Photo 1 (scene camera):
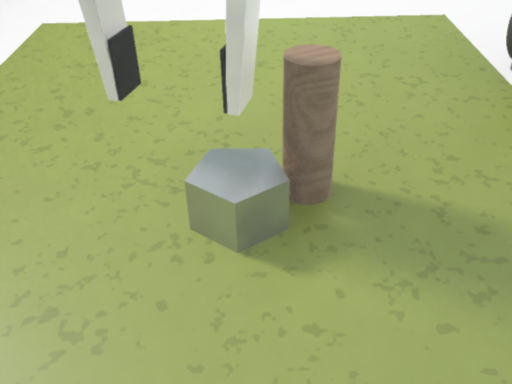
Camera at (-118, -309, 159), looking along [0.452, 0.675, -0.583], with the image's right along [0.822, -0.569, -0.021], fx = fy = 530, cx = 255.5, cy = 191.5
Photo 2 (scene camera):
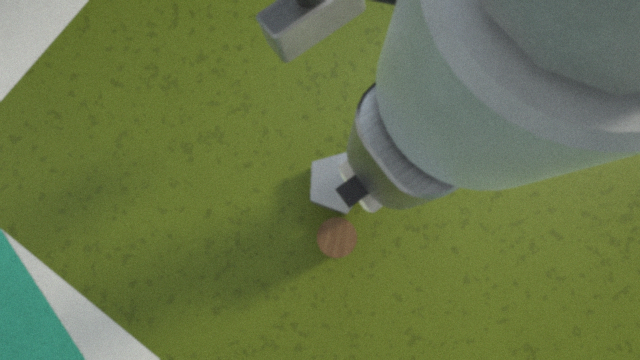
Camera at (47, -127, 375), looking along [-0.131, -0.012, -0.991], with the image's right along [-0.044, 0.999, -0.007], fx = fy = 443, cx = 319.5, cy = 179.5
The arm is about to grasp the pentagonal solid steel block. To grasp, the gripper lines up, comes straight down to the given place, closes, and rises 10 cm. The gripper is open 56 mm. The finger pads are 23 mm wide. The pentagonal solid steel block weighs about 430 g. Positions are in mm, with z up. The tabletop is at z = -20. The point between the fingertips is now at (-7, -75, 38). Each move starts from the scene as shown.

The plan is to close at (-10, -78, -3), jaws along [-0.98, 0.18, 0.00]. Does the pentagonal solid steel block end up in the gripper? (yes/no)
no

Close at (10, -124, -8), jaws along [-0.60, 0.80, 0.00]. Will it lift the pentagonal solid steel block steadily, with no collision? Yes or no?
No

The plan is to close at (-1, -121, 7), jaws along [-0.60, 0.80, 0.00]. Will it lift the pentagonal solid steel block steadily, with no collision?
Yes

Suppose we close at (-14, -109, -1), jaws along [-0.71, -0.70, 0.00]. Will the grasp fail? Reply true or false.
false

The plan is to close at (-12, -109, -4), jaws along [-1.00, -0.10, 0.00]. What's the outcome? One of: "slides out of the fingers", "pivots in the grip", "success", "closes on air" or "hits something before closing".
hits something before closing

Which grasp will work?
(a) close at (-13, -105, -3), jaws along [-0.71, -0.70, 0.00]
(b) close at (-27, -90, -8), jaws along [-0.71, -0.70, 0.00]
(a)

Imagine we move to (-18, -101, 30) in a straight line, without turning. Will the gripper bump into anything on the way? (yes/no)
no

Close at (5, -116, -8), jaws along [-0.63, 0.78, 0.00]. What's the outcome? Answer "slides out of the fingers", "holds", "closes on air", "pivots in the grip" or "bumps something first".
holds

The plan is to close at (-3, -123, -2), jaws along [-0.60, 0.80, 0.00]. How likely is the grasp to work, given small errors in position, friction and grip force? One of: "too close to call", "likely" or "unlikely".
likely
